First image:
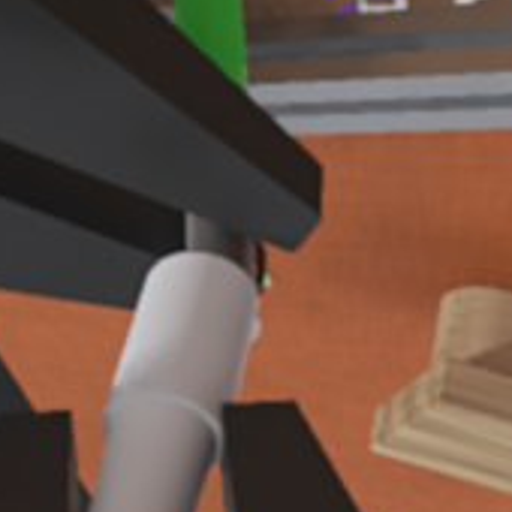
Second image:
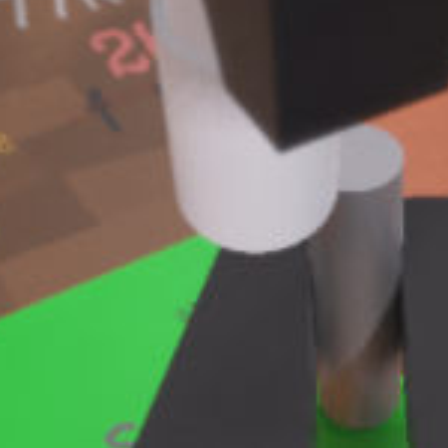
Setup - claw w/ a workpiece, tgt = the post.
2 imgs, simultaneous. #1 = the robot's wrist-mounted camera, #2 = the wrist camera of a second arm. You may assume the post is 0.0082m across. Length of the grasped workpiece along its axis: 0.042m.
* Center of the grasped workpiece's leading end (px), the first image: (202, 293)
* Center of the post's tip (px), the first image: (224, 328)
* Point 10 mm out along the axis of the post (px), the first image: (227, 395)
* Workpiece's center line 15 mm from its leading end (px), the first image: (174, 394)
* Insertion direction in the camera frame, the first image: [0.07, -0.73, 0.67]
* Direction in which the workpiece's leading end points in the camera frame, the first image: [0.28, -0.69, 0.67]
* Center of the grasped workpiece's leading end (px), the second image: (256, 184)
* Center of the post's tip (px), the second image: (353, 157)
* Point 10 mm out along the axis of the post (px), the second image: (351, 60)
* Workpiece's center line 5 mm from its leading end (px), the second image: (255, 145)
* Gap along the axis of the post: 3.8 mm
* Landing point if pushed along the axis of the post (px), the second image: (260, 220)
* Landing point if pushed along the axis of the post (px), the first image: (201, 269)
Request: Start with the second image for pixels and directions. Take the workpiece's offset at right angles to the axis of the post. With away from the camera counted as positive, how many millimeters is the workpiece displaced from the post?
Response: -6.7 mm
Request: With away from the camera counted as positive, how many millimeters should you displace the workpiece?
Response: 6.7 mm
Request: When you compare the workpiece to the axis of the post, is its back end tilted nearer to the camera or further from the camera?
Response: Nearer
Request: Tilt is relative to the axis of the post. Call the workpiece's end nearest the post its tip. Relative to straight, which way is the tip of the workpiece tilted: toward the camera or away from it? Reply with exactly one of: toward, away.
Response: away
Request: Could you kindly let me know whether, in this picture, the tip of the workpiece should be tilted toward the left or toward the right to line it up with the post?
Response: The tip should be tilted toward the right.
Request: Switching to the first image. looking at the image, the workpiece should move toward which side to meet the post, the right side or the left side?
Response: the right side
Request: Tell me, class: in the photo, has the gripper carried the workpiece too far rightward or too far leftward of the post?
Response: It has carried it too far leftward.
